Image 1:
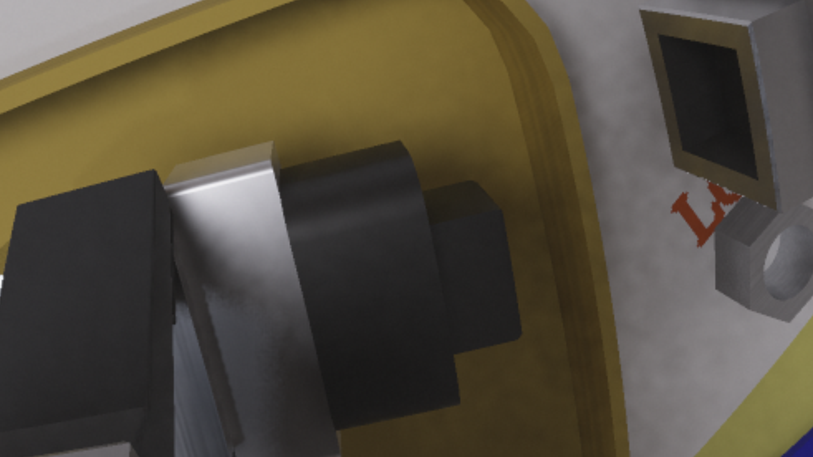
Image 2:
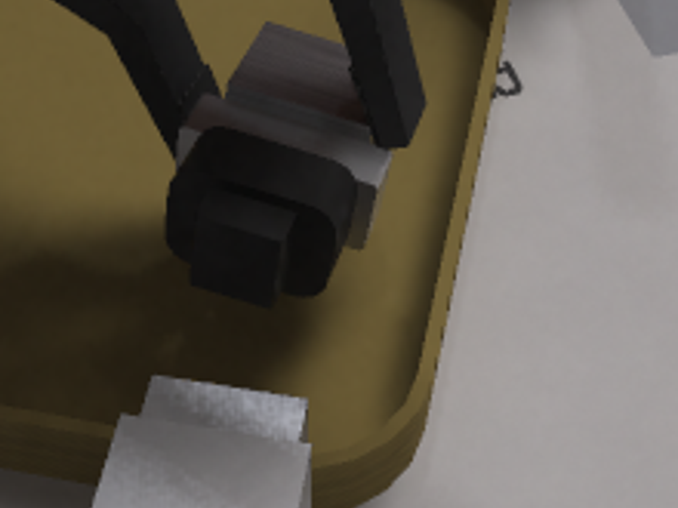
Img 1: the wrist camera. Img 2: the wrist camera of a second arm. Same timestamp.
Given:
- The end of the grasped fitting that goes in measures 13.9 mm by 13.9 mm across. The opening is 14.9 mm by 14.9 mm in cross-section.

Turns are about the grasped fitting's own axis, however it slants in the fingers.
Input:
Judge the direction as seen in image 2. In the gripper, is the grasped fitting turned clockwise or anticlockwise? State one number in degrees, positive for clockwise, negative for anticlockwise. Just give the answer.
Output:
30

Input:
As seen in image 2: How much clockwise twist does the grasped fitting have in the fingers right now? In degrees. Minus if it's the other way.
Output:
30

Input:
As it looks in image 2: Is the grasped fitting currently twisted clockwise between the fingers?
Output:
yes

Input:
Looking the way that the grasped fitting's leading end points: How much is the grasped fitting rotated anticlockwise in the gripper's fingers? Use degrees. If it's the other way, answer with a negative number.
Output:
30
